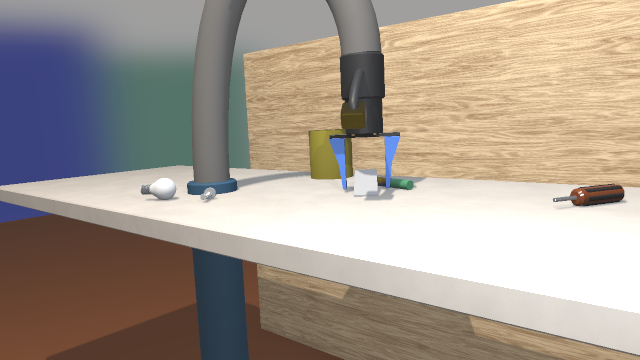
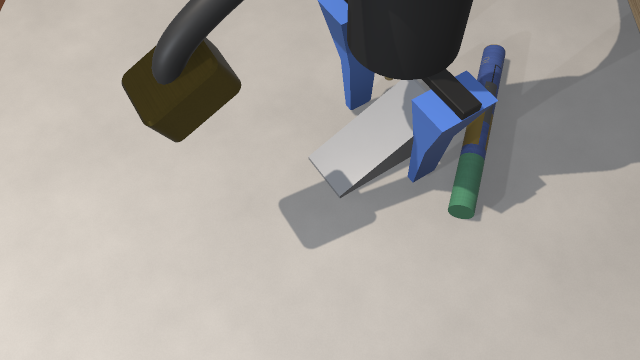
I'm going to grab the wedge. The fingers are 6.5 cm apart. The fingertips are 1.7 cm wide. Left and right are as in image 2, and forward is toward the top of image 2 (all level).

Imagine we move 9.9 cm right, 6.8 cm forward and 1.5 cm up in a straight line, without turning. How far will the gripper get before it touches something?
About 2.4 cm
